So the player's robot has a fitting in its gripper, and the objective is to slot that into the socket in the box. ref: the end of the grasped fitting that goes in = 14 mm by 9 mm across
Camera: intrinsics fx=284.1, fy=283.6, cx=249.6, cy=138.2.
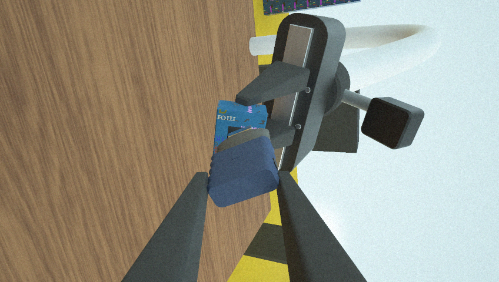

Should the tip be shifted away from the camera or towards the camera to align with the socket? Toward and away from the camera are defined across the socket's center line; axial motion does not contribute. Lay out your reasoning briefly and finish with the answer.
Tip at [242, 135], socket at [239, 134]
Gap along the axis ≈ 11.6 mm
Pushed straight in, it lands at [242, 126]
Its miss has a component of 7.8 px towards the camera
Scale that way ≈ 1.45 px/mm
Offset = 7.8 / 1.45 = 5.4 mm
Answer: away

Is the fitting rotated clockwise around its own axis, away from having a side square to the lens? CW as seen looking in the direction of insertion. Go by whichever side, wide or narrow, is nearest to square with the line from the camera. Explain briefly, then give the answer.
Across its tip, its midline runs from [232, 139] to [253, 131]
Square to the camera, that would run from [231, 135] to [254, 135]
So it's rolled about 23° counterclockwise
Answer: no

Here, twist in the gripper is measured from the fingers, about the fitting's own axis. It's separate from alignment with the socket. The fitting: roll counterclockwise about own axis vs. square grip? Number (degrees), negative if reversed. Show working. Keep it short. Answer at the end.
Across its tip, its midline runs from [232, 139] to [253, 131]
Square in the fingers, that would run from [231, 135] to [254, 135]
So it's rolled about 23° counterclockwise
Answer: 23

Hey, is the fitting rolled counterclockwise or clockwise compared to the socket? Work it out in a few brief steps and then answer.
Across its tip, its midline runs from [232, 139] to [253, 131]
Matched to the socket, that would run from [231, 133] to [253, 136]
So it's rolled about 31° counterclockwise
Answer: counterclockwise

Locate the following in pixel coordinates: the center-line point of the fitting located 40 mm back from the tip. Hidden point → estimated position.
[242, 177]

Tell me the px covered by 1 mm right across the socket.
1.6

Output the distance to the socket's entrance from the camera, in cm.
17.7 cm

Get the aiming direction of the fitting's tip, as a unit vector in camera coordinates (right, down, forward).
[-0.03, -0.50, 0.87]
